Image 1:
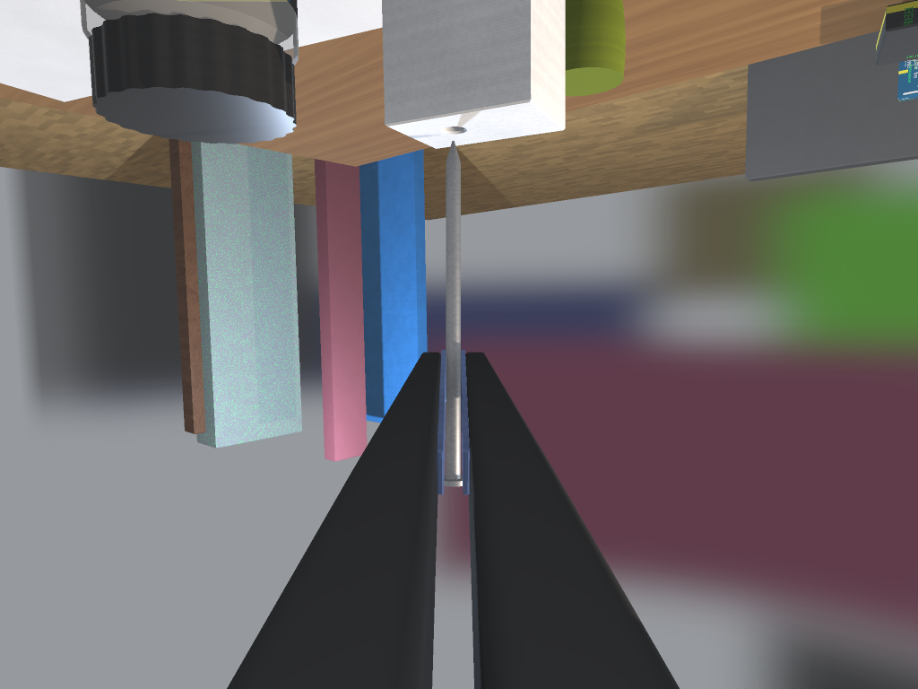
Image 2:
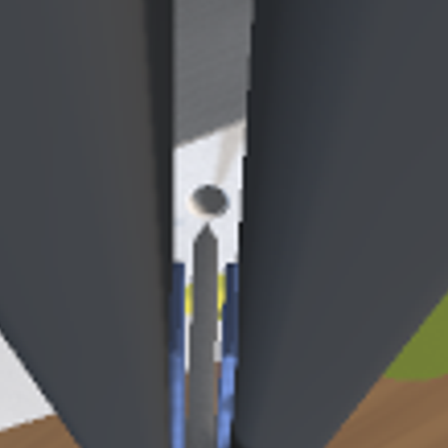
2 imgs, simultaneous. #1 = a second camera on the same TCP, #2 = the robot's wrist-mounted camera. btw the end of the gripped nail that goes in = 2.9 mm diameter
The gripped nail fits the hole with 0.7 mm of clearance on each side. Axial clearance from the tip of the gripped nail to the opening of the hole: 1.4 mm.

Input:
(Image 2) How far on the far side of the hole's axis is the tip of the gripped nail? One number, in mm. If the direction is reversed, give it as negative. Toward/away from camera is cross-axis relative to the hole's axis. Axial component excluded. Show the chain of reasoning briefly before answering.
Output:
Image 2: tip at [206, 224], hole at [208, 202]
Image 1: tip at [453, 141], hole at [453, 130]
Let g be the gap along the axis, d the offset away from image 2's camera, and s the offset to the right in image 2
s ≈ -0.1 mm
In image 2 it looks 2.7 mm out along the axis: 0.59 g + 0.81 d = 2.7
In image 1 it looks 2.0 mm out along the axis: 0.96 g + 0.26 d = 2.0
Solving: g = 1.5 mm, d = 2.3 mm
=> +2.3

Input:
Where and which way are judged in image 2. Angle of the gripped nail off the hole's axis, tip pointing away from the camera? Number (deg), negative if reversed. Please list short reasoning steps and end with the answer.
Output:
Tip at [206, 224]
30 mm back along its center line: [201, 379]
If it were straight, that would be at [205, 400]
The difference has a component of 19.7 px towards the camera
At about 6.97 px/mm, that's 19.7 / 6.97 = 2.8 mm
Its back end leans asin(2.8 / 30) = 5° that way, so its tip points away from the camera
=> +5

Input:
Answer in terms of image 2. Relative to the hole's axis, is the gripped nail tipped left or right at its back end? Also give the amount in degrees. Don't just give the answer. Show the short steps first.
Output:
Tip at [206, 224]
30 mm back along its center line: [201, 379]
If it were straight, that would be at [205, 400]
The difference has a component of 3.9 px left
At about 9.74 px/mm, that's 3.9 / 9.74 = 0.4 mm
Its back end leans asin(0.4 / 30) = 1° that way, so its tip points right
=> 1° left
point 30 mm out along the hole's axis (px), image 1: [456, 287]
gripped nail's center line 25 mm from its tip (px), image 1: [453, 268]
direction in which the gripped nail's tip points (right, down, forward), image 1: [0.00, -1.00, 0.01]
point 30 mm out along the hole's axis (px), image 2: [207, 375]
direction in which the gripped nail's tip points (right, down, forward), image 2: [0.00, -0.68, 0.73]
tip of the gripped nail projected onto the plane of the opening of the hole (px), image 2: [206, 217]
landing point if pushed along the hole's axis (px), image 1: [453, 133]
